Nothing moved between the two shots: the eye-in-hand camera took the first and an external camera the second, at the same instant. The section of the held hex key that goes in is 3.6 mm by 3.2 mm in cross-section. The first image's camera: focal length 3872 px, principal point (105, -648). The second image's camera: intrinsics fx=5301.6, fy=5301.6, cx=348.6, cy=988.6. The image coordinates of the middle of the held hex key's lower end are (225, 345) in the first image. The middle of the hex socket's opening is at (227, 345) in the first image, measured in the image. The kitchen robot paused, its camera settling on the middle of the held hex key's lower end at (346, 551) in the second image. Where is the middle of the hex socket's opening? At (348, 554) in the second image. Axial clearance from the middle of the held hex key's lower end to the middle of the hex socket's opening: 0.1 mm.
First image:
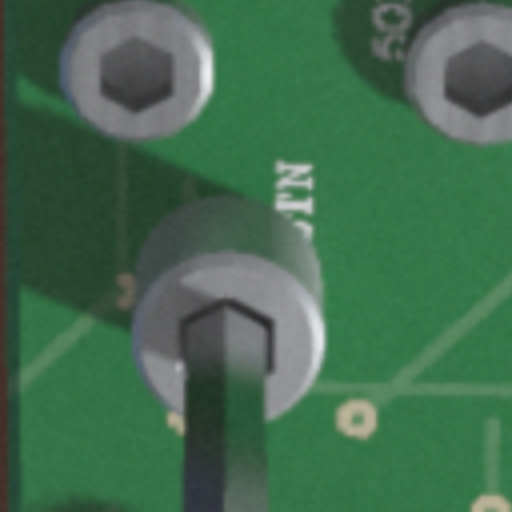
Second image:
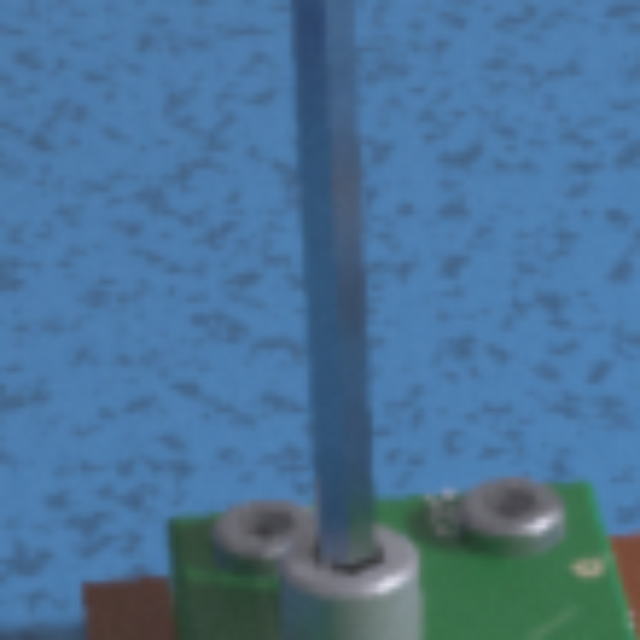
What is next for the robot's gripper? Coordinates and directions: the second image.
It's lined up and straight, so push it straight in.
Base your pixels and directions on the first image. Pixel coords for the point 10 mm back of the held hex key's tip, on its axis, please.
(224, 476)
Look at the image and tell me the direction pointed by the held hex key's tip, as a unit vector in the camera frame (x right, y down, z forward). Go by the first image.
[0.03, -0.24, 0.97]
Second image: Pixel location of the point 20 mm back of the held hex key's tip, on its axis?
(331, 225)
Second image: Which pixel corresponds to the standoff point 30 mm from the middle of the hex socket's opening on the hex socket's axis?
(325, 55)
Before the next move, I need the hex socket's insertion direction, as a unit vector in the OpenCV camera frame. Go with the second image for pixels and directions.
[0.04, 0.81, 0.58]
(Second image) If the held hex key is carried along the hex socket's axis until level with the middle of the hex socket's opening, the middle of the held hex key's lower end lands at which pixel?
(346, 554)
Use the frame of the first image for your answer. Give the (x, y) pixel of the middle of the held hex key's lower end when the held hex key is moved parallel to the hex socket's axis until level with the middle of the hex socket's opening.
(225, 343)
